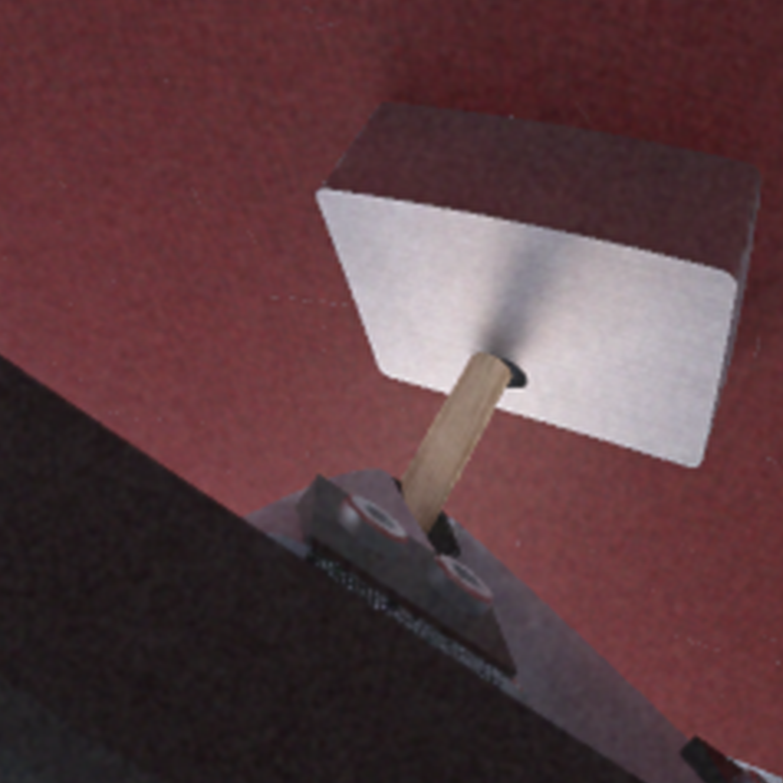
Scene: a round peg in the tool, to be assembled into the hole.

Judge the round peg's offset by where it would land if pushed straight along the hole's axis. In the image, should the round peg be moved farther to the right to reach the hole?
Yes
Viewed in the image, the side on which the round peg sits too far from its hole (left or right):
Left
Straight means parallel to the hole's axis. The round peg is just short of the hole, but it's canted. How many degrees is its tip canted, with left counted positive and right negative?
-2°
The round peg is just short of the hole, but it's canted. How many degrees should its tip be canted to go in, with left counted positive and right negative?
+2°
